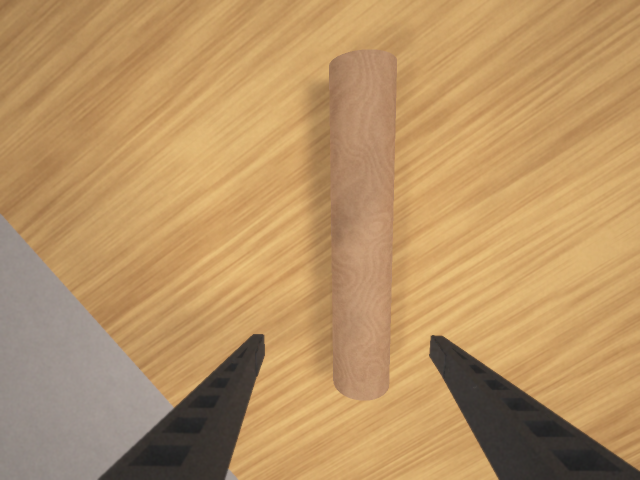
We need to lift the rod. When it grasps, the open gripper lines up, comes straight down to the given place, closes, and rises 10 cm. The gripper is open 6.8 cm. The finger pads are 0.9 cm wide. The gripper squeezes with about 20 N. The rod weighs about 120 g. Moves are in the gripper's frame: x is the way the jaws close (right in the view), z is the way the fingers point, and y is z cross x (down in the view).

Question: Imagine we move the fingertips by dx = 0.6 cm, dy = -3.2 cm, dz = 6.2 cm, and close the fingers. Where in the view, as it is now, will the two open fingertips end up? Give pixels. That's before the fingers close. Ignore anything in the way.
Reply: (293, 241) and (407, 241)

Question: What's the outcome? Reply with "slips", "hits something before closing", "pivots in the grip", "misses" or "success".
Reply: success
